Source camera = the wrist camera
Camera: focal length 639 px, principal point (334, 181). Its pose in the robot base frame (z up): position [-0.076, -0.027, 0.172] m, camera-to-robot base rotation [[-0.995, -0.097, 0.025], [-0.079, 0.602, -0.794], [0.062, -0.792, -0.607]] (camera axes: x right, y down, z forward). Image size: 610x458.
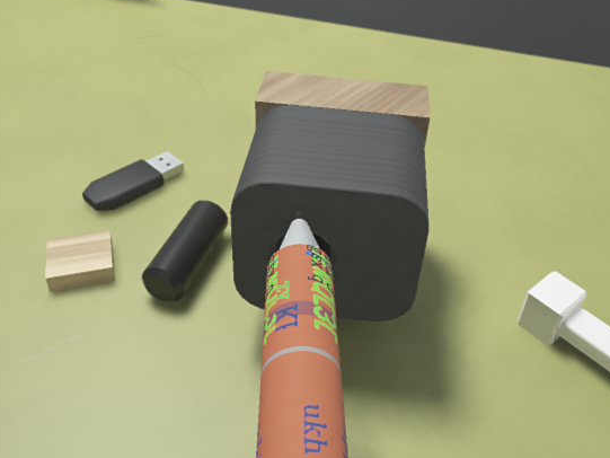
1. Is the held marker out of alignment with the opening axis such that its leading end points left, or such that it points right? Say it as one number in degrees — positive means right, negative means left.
-6
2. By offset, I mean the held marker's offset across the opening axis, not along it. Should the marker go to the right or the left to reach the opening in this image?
The right
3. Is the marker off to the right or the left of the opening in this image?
The left
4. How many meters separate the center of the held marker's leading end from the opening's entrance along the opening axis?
0.005 m
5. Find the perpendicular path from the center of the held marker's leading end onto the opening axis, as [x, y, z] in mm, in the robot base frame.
[-1.0, 0.0, -20.6]
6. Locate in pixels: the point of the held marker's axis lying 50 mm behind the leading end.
(300, 346)
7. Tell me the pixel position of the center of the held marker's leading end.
(299, 213)
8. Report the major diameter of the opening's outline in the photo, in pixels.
57 px
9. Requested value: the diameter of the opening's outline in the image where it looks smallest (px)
41 px
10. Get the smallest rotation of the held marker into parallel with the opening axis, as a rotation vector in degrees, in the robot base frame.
[-8, 0, -7]
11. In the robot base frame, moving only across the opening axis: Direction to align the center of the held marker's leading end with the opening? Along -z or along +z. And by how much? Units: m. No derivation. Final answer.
-z, 0.021 m
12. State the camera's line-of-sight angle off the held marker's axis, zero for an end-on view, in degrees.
32°
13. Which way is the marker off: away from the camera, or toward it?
toward
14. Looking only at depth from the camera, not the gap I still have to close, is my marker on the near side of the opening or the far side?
It's on the near side.
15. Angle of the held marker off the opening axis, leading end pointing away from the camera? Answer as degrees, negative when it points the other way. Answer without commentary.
9
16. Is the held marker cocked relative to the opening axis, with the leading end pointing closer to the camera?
No
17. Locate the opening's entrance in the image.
(302, 255)
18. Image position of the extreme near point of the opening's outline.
(306, 235)
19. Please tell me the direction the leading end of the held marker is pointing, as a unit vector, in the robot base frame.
[0.12, -0.98, -0.15]
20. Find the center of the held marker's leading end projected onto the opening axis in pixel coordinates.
(300, 268)
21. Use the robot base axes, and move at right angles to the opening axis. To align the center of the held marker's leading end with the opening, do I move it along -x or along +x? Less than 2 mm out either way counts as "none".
none
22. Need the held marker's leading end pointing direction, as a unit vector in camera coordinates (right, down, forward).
[-0.06, -0.49, 0.87]
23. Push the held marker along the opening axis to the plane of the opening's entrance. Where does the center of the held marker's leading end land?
(301, 200)
